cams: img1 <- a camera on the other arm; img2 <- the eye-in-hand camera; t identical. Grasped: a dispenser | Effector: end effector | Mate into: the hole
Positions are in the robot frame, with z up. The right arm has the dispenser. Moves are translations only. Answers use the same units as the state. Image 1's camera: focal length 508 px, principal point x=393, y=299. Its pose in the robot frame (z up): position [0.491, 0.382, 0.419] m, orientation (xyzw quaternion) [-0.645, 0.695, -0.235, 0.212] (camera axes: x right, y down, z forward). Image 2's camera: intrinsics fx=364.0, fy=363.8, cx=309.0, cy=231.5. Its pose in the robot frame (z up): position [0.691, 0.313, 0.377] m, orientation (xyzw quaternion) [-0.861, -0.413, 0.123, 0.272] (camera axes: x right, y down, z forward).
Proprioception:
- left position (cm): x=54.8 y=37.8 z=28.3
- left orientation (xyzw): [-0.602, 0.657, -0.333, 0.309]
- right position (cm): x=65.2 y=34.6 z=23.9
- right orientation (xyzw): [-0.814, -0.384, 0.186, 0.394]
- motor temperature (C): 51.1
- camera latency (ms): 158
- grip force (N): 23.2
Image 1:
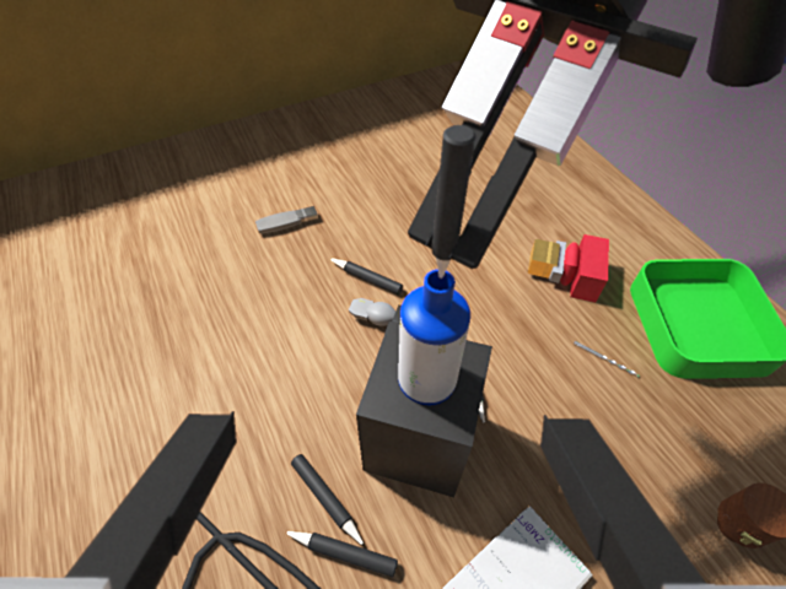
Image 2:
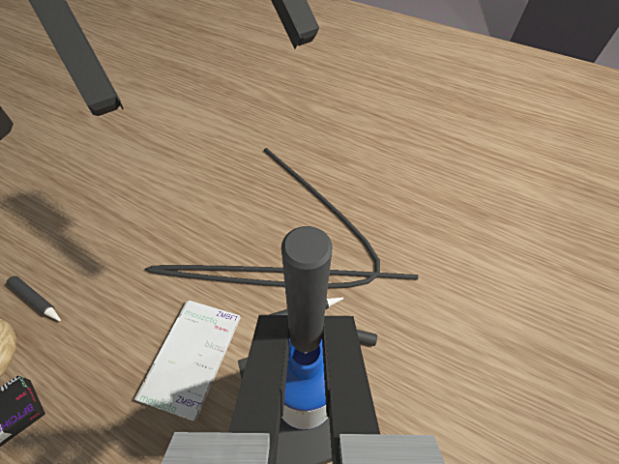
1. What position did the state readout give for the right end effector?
x=65.2 y=34.6 z=23.9
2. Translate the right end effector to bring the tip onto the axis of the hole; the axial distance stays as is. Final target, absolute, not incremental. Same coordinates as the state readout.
x=65.1 y=34.7 z=23.9
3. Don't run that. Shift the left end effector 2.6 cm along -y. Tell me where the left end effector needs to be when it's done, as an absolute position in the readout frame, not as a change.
x=54.8 y=35.2 z=28.3
